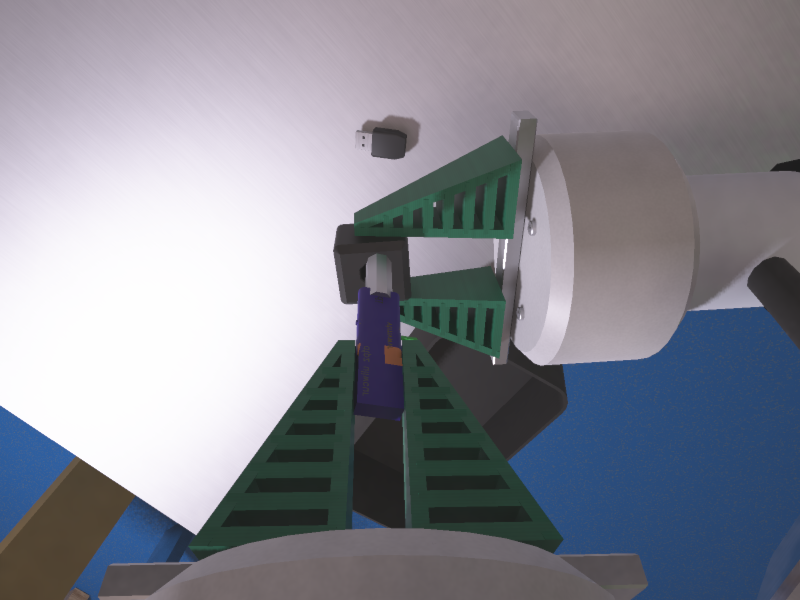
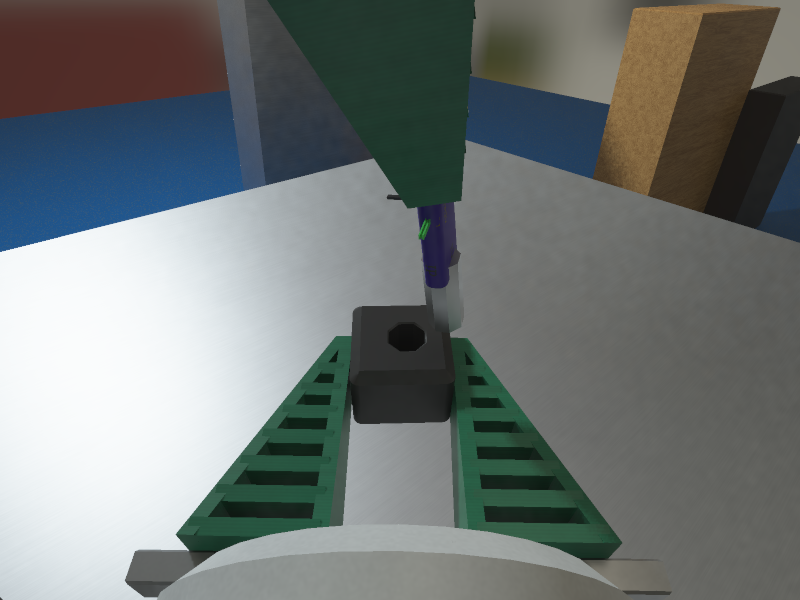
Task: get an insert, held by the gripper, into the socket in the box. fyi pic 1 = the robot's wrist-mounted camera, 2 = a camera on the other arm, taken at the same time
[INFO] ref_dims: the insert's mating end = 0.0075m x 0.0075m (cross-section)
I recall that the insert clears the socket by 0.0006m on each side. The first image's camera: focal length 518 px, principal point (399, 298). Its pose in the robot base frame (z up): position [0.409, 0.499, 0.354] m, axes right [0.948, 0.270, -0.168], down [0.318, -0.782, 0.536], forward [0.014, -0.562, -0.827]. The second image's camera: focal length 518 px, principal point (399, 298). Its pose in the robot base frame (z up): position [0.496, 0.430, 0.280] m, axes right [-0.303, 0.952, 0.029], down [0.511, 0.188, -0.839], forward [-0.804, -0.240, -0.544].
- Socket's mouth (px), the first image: (373, 273)
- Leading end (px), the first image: (378, 263)
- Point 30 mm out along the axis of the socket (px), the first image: (371, 326)
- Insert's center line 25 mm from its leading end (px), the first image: (378, 316)
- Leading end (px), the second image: (446, 320)
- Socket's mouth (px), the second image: (407, 336)
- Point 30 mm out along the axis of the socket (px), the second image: (409, 235)
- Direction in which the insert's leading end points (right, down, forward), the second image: [0.12, 0.71, 0.69]
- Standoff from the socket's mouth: 8.0 mm
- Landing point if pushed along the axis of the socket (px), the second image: (444, 343)
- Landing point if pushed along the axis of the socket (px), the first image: (378, 251)

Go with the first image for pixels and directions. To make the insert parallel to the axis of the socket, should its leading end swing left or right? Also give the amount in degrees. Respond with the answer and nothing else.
1 degree right

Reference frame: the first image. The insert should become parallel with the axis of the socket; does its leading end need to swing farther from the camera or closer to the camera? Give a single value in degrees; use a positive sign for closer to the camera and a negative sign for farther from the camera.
-7

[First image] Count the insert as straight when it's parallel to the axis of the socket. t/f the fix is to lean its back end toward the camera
true

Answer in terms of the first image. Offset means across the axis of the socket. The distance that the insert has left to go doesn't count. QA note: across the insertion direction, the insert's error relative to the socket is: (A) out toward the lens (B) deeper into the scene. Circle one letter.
A

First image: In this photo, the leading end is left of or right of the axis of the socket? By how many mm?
1.7 mm right

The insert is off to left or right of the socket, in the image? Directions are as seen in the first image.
Right

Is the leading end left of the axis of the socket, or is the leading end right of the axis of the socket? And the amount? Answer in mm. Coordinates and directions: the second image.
8.9 mm right

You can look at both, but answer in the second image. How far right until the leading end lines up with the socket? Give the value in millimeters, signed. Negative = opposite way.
-8.9

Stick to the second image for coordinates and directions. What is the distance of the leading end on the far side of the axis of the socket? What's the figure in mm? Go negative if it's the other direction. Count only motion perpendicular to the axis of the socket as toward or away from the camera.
-1.6

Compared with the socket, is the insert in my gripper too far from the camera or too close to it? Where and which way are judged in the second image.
It's too close to the camera.
